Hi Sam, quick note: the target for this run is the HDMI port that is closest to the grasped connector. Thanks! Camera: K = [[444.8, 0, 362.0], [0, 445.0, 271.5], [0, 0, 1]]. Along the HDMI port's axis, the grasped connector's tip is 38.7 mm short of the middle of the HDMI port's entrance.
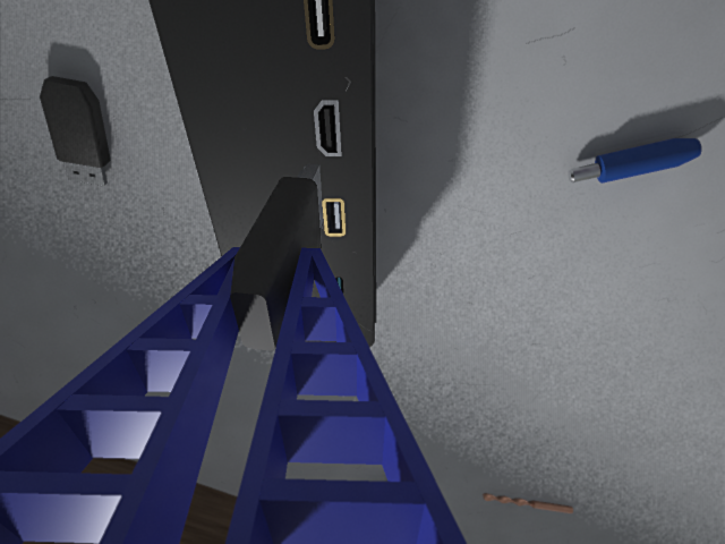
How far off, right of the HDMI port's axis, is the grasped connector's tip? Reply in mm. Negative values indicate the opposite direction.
-0.5
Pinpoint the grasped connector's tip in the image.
(311, 192)
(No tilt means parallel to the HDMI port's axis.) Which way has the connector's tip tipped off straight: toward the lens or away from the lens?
Toward the lens, by 3°.
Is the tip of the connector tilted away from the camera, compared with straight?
No
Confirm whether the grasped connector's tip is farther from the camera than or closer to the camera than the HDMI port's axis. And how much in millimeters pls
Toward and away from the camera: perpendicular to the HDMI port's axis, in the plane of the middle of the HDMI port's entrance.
closer, 1.2 mm
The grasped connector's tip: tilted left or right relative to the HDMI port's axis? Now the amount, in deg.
right, 6°
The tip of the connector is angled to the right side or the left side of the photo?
It is angled to the right side.
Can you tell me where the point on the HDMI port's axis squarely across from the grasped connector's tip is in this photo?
(312, 197)
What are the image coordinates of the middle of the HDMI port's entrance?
(327, 129)
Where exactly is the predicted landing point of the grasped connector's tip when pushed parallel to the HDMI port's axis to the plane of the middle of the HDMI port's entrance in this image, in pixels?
(326, 125)
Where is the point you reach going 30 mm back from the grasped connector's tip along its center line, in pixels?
(271, 283)
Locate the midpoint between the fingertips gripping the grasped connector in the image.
(278, 259)
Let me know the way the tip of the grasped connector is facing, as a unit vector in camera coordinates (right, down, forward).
[0.14, -0.65, 0.75]
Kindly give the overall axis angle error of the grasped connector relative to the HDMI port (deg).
7°
